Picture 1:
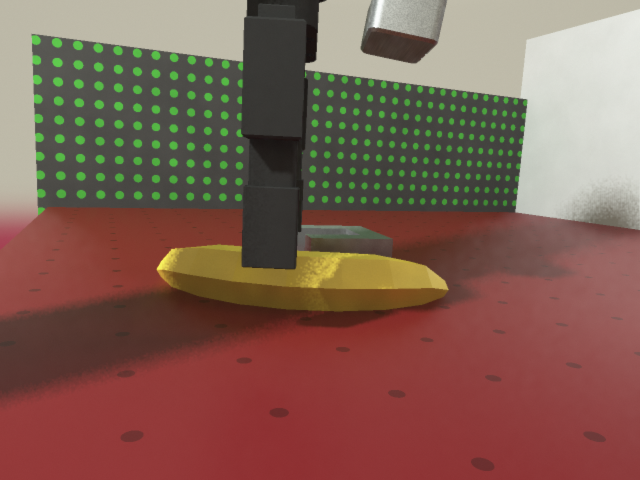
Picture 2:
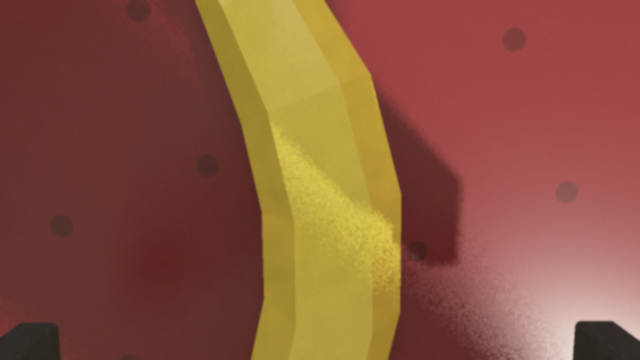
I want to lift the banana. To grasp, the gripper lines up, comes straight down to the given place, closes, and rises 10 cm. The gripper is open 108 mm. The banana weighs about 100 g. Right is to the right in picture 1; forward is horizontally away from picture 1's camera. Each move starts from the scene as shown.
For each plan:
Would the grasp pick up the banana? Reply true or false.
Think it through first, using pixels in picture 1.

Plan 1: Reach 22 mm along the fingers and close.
Open fingertips: (282, 264) and (268, 312)
Their height above the table: 11 mm
Way in: clear.
The fingers overlap it by 18 mm from their tips.
Width at the pads: 37 mm
Once gripped, the pads press on it about 5° from head-on.
Weight: about 100 g
Center of mass: (293, 277), 11 mm horizontally from the middle of where it's gripped
The pads can hold that.
Answer: true

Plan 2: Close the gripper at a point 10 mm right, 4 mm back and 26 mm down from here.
Open fingertips: (297, 271) and (290, 324)
Their height above the table: 7 mm
Way in: clear.
The fingers overlap it by 22 mm from their tips.
Width at the pads: 34 mm
Once gripped, the pads press on it about 5° from head-on.
Weight: about 100 g
Center of mass: (293, 277), 10 mm horizontally from the middle of where it's gripped
The pads can hold that.
Answer: true
